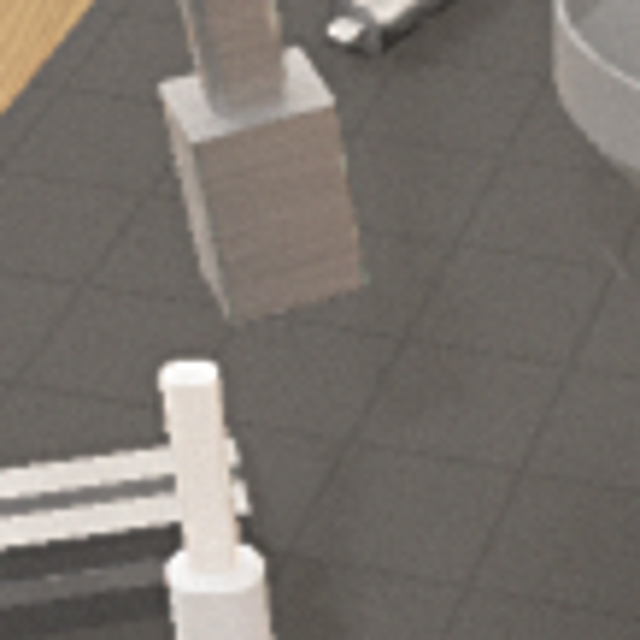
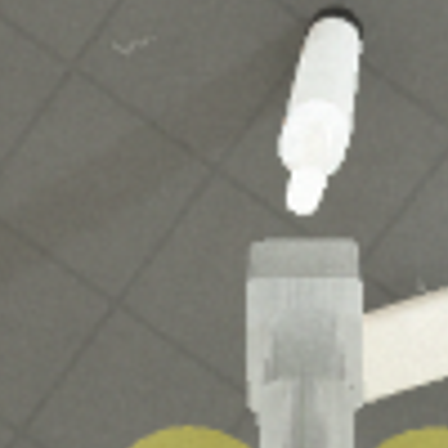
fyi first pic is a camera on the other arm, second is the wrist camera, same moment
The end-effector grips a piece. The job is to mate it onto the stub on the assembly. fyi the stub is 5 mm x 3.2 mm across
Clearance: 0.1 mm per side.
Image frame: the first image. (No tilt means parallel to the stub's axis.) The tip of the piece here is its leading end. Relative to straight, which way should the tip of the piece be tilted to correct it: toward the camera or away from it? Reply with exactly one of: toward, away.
away
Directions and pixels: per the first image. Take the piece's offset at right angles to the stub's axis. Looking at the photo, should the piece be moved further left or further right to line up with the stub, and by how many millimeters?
Further left, 9.2 mm
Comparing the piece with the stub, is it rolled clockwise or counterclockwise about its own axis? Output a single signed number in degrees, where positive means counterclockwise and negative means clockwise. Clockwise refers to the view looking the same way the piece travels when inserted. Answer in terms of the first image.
21
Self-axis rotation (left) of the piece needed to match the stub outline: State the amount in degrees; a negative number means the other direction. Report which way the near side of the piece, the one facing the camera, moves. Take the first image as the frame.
21
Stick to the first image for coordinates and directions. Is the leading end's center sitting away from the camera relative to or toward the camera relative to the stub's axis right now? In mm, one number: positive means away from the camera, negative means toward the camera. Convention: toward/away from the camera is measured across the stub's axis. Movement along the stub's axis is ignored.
2.1
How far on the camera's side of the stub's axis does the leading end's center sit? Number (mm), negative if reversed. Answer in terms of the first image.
-2.1
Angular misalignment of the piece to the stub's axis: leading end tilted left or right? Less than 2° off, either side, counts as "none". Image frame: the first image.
right
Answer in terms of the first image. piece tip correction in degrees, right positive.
-5
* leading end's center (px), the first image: (283, 277)
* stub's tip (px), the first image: (189, 373)
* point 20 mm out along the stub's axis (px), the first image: (163, 179)
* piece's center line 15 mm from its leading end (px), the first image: (253, 127)
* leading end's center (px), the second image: (304, 301)
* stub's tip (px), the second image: (305, 190)
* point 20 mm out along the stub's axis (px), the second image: (296, 242)
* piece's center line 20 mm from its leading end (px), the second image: (305, 349)
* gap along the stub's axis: 7.8 mm
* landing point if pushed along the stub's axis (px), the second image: (307, 278)
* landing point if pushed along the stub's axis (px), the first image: (291, 349)
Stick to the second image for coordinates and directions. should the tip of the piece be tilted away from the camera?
no
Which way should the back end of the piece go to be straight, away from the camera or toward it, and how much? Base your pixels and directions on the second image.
Away from the camera, 5 degrees.
